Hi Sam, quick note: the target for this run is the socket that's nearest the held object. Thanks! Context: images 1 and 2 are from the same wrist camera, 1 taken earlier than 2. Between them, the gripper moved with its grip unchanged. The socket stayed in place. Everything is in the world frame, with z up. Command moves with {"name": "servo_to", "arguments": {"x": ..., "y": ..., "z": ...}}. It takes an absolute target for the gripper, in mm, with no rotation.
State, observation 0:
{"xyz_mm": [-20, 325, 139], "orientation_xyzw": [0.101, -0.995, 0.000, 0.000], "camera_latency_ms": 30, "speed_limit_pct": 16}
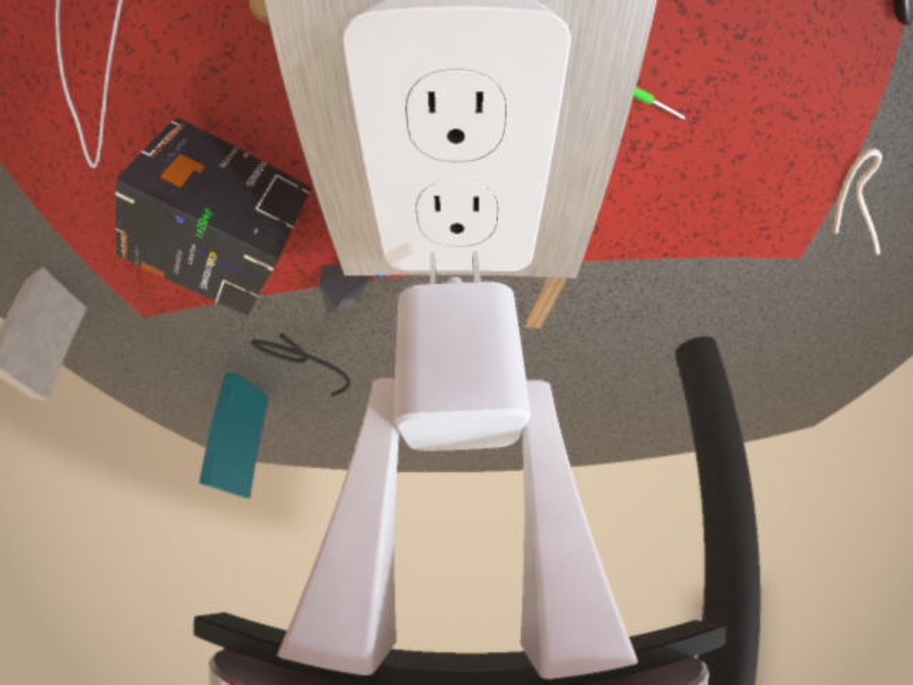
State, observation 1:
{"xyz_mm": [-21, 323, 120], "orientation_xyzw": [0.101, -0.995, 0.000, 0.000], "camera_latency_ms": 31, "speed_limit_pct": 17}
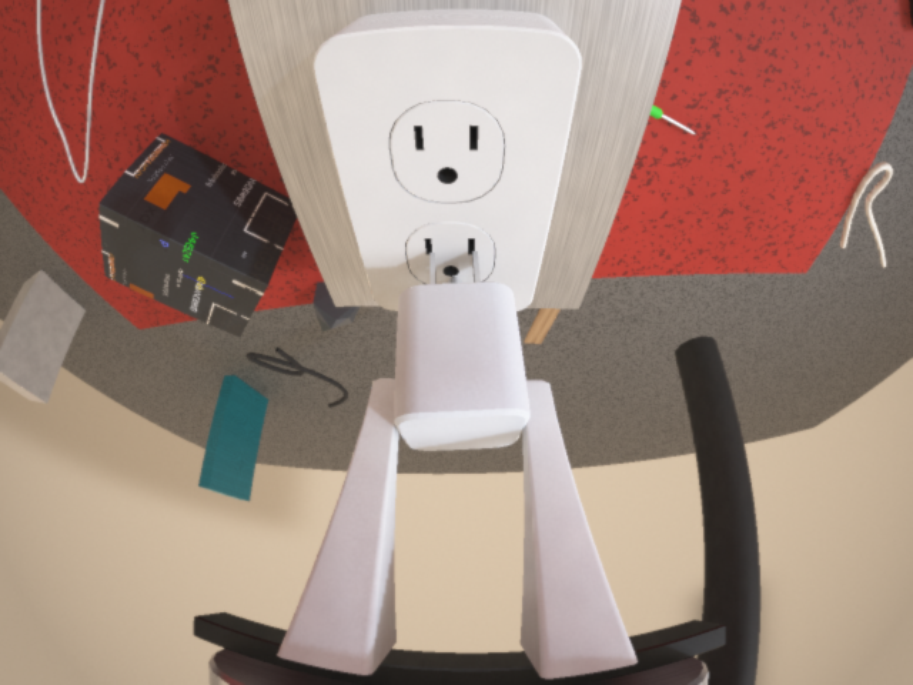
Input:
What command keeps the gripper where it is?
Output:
{"name": "servo_to", "arguments": {"x": -21, "y": 323, "z": 120}}
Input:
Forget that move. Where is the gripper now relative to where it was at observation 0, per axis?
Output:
[-1, -2, -19]
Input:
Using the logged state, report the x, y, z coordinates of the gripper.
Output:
[-21, 323, 120]
